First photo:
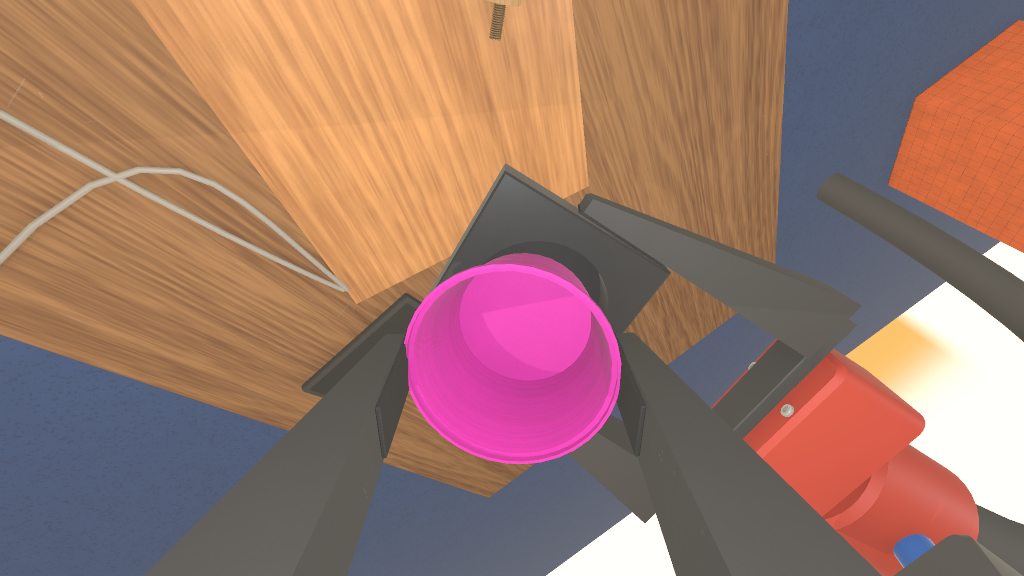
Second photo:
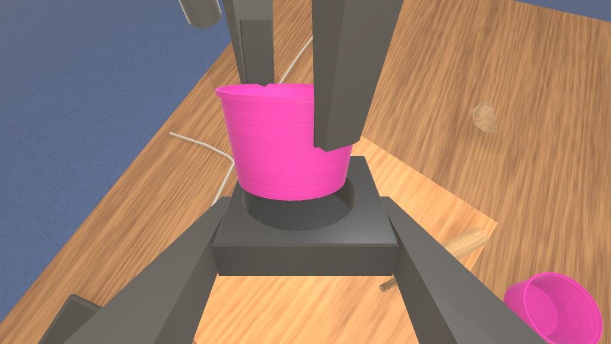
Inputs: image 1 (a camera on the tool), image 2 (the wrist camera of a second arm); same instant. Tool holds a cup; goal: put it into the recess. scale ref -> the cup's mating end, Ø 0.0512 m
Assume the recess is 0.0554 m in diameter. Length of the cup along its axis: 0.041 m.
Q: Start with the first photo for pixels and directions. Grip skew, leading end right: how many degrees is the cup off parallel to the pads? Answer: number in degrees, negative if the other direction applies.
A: +8
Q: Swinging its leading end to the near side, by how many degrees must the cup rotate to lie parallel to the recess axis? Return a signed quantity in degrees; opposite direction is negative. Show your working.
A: Leading end at (524, 320)
30 mm back along its center line: (513, 354)
If it were straight, that would be at (527, 363)
The difference has a component of 9.6 px to the near side
At about 2.74 px/mm, that's 9.6 / 2.74 = 3.5 mm
Its rear end leans asin(3.5 / 30) = 7° that way, so its leading end points to the far side
Final answer: +7
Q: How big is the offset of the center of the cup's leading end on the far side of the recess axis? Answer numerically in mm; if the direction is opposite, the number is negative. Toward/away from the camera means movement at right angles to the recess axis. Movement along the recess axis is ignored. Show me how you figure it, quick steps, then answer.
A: The first photo: leading end at (524, 320), recess at (536, 309)
The second photo: leading end at (292, 176), recess at (299, 191)
Let g be the gap along the axis, d the offset away from the first photo's camera, and s the offset to the right in the first photo
s ≈ -4.9 mm
In the first photo it looks 3.2 mm out along the axis: 0.44 g + 0.9 d + 0.03 s = 3.2
In the second photo it looks 7.3 mm out along the axis: 0.82 g - 0.34 d - 0.47 s = 7.3
Solving: g = 6.3 mm, d = 0.6 mm
Final answer: +0.6
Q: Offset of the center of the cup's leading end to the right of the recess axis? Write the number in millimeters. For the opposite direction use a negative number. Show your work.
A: Leading end at (524, 320), recess at (536, 309)
Gap along the axis ≈ 6.4 mm
Pushed straight in, it lands at (523, 312)
Its miss has a component of 12.6 px left
Scale that way ≈ 2.6 px/mm
Offset = 12.6 / 2.6 = 4.8 mm
Final answer: -4.8
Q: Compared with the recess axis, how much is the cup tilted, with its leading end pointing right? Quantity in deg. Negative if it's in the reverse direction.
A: +7
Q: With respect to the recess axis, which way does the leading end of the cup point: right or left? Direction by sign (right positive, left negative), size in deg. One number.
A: +7
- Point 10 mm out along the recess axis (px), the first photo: (537, 321)
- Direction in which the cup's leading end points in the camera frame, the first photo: [0.13, -0.29, 0.95]
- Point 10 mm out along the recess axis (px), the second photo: (299, 173)
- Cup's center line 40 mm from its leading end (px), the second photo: (292, 91)
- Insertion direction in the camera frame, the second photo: [0.00, 0.85, 0.52]
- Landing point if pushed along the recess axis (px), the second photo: (292, 187)
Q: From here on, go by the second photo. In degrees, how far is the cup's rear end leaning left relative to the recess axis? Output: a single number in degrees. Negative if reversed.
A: -1
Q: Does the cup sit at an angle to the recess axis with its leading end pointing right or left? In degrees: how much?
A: Left, 1°
